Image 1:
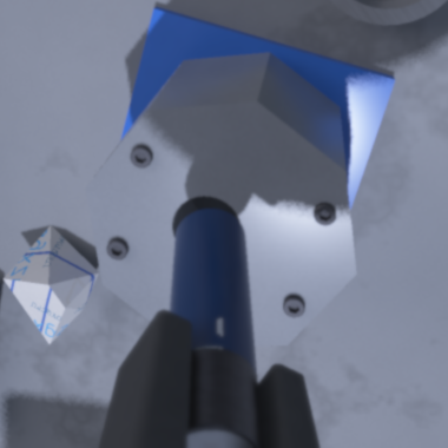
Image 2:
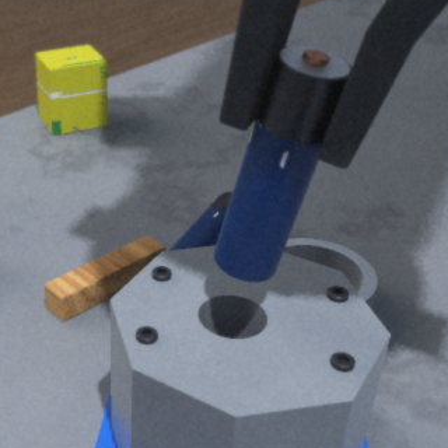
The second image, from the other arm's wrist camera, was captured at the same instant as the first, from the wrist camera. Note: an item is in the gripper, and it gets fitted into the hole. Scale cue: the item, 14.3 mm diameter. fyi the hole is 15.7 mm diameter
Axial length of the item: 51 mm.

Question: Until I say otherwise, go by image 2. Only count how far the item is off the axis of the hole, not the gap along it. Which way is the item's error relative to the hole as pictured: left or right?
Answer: Right

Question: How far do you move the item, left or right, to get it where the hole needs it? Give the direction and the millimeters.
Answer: 1 mm left

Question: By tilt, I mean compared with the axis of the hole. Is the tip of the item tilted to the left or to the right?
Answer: The tip is tilted to the left.

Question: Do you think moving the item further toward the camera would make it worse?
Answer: No

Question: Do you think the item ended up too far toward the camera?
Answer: No

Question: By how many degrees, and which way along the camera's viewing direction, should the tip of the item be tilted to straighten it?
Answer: 4° toward the camera

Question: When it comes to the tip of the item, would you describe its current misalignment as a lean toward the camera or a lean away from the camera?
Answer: Away

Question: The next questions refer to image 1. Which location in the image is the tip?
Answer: (210, 237)

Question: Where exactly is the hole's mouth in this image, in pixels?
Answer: (206, 228)

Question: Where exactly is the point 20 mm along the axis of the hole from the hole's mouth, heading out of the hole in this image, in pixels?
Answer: (190, 280)

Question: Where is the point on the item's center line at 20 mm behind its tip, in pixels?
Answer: (210, 307)

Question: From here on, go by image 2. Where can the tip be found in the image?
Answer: (244, 261)

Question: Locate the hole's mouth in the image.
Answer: (232, 316)

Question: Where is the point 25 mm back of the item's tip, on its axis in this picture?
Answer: (276, 171)

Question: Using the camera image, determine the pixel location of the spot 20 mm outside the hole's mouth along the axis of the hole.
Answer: (239, 244)

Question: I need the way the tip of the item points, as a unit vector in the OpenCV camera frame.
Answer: [-0.11, 0.77, 0.62]

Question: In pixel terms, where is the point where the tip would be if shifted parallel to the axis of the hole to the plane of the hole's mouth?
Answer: (239, 303)

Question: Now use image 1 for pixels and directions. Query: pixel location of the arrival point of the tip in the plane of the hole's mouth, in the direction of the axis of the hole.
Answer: (218, 210)

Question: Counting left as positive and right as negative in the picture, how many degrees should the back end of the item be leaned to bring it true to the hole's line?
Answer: 10°

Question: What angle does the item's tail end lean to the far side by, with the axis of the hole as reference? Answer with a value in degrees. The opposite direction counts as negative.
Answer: 4

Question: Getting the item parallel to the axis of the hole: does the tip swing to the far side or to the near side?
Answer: Far side

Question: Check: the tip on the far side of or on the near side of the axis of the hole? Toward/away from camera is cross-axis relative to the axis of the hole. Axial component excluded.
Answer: Near side
